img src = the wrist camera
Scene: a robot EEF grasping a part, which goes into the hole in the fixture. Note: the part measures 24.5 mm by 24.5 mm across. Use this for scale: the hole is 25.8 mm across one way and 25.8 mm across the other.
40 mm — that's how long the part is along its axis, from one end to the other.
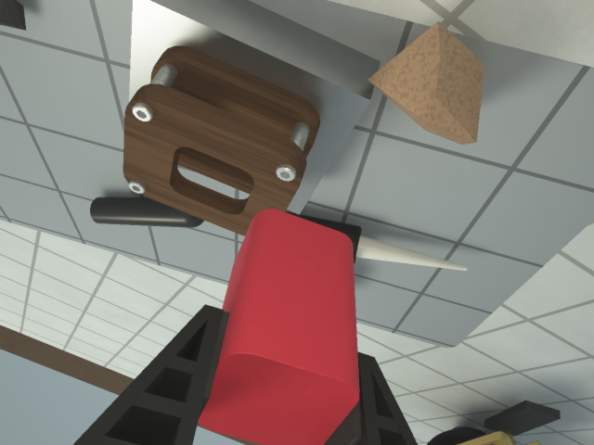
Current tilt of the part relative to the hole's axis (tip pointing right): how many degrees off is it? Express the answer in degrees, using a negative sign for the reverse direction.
-4
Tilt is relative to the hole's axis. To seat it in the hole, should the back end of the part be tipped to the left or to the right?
left
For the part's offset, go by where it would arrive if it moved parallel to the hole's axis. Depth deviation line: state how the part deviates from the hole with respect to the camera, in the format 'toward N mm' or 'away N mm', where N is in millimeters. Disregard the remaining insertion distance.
toward 28.2 mm
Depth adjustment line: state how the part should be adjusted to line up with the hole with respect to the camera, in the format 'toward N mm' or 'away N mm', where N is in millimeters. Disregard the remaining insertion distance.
away 28.2 mm
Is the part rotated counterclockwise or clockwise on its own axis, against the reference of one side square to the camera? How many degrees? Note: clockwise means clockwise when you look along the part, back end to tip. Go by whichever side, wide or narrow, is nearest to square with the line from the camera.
16 deg clockwise
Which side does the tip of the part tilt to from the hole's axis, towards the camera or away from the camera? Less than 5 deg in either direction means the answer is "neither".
Away
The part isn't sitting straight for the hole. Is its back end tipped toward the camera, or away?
Toward
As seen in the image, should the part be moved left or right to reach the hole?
Left
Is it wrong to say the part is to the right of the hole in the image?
No
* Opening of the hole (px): x=210, y=183
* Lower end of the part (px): x=291, y=258
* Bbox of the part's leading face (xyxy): [227, 202, 360, 306]
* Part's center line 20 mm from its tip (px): x=284, y=321
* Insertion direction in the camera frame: [0.25, -0.79, 0.56]
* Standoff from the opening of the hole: 31.4 mm
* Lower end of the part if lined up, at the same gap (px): x=171, y=266
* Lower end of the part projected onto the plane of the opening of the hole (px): x=320, y=164
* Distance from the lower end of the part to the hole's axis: 39.6 mm
